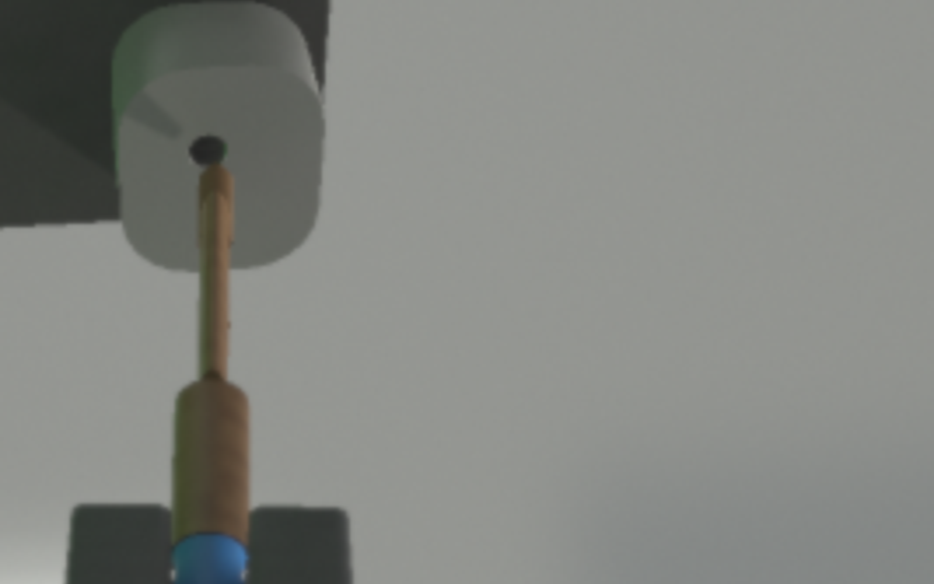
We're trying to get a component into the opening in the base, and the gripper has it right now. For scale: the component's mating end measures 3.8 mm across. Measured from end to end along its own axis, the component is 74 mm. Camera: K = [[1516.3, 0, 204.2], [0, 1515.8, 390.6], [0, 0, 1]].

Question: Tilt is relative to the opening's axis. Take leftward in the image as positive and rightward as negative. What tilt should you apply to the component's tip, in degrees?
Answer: 7°
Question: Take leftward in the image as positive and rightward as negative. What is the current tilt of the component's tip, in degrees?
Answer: -7°
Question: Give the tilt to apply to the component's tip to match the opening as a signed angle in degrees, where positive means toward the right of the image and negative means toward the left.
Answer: -7°
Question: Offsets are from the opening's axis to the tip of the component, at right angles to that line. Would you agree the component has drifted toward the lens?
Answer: No
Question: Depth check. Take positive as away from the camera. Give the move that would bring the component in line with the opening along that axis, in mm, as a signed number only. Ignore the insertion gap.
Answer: -1.4
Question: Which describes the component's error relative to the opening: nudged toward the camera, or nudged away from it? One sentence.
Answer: It's nudged away from the camera.
